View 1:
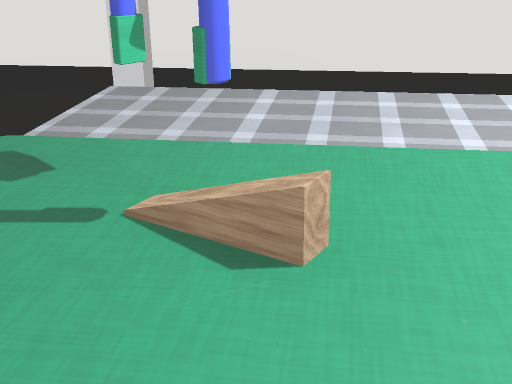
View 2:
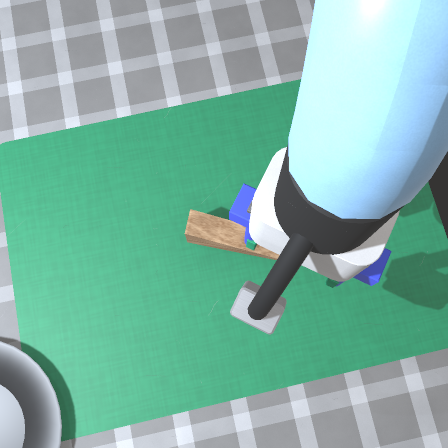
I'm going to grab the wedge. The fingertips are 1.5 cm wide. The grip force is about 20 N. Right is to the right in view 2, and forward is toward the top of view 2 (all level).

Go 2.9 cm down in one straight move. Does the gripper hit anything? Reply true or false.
false
